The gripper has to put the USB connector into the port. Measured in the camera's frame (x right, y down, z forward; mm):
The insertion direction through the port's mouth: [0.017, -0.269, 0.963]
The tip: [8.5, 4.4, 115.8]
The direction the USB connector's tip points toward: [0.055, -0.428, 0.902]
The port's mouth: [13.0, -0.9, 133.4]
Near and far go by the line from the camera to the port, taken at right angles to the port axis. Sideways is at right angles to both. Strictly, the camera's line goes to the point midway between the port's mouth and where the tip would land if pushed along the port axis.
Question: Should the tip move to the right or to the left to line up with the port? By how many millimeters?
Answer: right, 4 mm
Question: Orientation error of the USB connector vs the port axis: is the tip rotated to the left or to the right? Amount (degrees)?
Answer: right, 5 deg
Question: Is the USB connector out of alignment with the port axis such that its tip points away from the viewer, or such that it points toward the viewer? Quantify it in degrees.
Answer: toward, 9 deg
